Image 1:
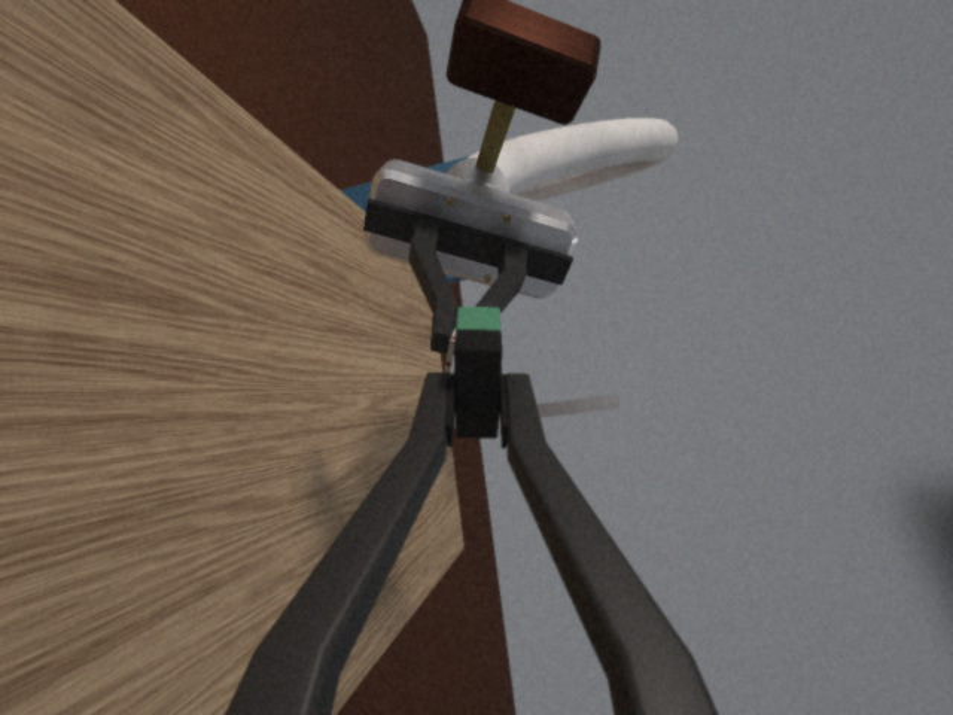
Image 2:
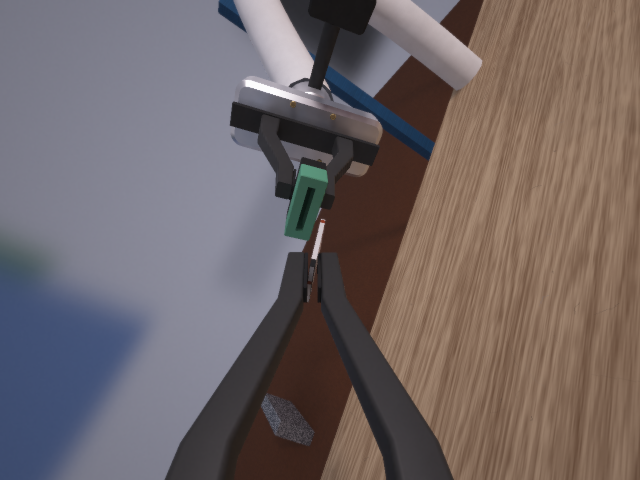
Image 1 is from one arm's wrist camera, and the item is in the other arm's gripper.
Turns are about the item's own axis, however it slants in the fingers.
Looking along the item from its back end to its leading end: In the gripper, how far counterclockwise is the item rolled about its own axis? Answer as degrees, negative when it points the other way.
-6

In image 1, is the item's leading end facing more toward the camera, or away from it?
toward
